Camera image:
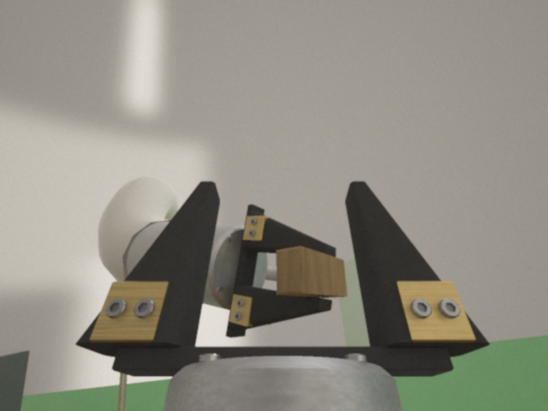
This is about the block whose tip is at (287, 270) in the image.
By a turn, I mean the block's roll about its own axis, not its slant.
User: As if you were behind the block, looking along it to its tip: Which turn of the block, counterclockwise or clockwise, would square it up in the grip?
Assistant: Counterclockwise
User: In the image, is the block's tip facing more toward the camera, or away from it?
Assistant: Toward
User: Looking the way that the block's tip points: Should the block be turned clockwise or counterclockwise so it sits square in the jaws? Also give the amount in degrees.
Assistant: Counterclockwise, 11°
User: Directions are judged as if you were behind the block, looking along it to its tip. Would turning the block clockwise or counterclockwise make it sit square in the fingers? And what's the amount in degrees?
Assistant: Counterclockwise, 11°
